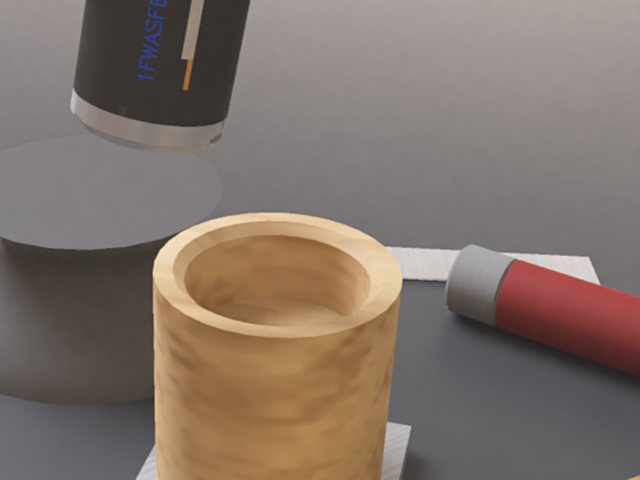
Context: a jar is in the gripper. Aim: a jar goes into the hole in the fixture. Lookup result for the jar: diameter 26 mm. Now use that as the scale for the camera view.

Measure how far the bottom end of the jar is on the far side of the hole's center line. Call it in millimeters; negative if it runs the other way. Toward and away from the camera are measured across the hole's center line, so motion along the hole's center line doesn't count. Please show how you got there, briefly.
Lower end at (146, 129), hole at (278, 269)
Gap along the axis ≈ 23.7 mm
Pushed straight in, it lands at (148, 251)
Its miss has a component of 16.6 px further from the camera
Scale that way ≈ 2.75 px/mm
Offset = 16.6 / 2.75 = 6.0 mm
Final answer: 6.0
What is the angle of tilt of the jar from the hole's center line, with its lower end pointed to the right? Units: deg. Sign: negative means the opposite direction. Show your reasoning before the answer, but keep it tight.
Lower end at (146, 129)
20 mm back along its center line: (166, 15)
If it were straight, that would be at (144, 15)
The difference has a component of 21.0 px to the right
At about 6.19 px/mm, that's 21.0 / 6.19 = 3.4 mm
Its back end leans asin(3.4 / 20) = 10° that way, so its lower end points to the left
Final answer: -10
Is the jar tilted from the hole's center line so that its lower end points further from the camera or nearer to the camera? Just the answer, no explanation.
Nearer
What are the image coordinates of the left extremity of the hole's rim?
(184, 268)
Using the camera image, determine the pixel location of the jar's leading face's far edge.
(149, 110)
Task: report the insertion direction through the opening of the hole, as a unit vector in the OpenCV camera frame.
[-0.06, 0.88, 0.47]
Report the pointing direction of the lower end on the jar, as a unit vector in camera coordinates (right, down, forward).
[-0.22, 0.90, 0.37]
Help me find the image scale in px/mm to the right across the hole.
5.6
